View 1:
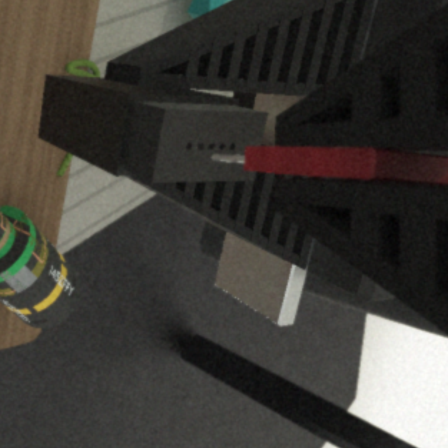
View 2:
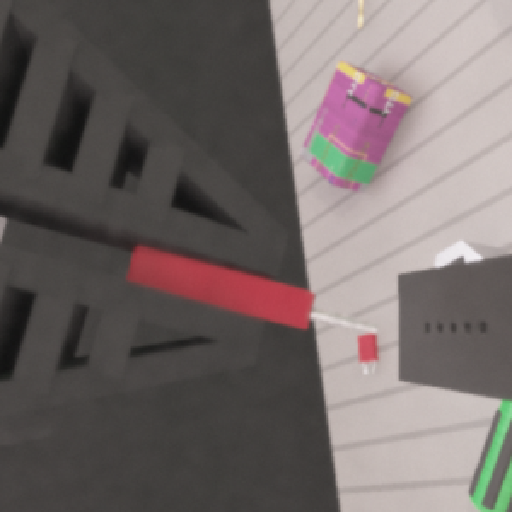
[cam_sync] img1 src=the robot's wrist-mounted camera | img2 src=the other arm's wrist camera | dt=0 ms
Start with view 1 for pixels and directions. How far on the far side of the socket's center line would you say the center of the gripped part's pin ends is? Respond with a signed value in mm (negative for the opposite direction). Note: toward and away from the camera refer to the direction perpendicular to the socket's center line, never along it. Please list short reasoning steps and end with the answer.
View 1: tip at (239, 159), socket at (211, 146)
View 2: tip at (356, 325), socket at (452, 327)
Let g be the gap along the axis, d the offset away from view 1's camera, and s the offset downward in view 1
s ≈ 0.7 mm
In view 1 it looks 4.5 mm out along the axis: 0.73 g + 0.68 d = 4.5
In view 2 it looks 9.9 mm out along the axis: 0.84 g - 0.53 d + 0.13 s = 9.9
Solving: g = 9.5 mm, d = -3.5 mm
So: -3.5
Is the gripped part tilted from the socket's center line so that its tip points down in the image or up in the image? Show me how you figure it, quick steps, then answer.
Tip at (239, 159)
20 mm back along its center line: (372, 165)
If it were straight, that would be at (372, 202)
The difference has a component of 35.2 px up in the image
At about 8.13 px/mm, that's 35.2 / 8.13 = 4.3 mm
Its back end leans asin(4.3 / 20) = 12° that way, so its tip points down in the image
So: down
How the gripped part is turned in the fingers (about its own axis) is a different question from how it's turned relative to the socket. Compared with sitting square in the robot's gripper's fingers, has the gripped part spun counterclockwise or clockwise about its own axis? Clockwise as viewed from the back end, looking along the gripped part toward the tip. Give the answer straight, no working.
clockwise
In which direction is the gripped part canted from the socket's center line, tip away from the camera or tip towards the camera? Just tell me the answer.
away
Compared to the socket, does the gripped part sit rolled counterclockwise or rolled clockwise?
clockwise
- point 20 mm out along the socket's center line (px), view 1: (319, 180)
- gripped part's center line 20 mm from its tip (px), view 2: (177, 278)
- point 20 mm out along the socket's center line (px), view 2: (272, 326)
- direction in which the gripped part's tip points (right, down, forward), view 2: [0.95, 0.25, 0.20]
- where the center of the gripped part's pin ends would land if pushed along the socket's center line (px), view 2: (433, 325)
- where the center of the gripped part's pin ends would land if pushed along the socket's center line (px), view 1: (196, 145)
